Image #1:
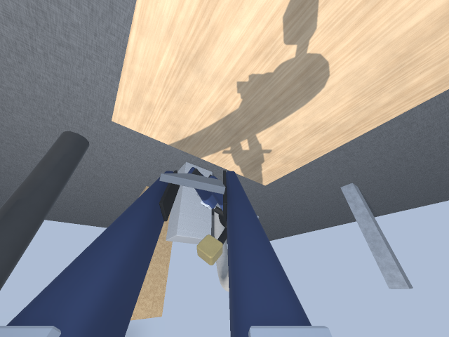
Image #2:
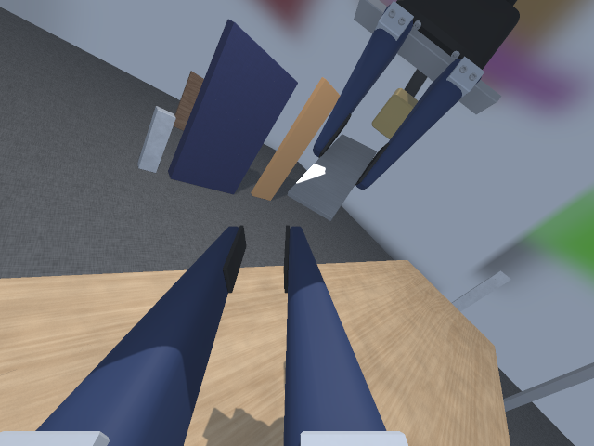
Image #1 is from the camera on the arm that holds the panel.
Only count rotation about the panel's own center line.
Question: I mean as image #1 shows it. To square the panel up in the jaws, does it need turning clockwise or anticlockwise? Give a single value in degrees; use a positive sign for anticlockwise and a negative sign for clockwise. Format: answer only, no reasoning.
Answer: +12

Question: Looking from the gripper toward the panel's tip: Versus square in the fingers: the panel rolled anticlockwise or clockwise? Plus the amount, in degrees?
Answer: clockwise, 12°
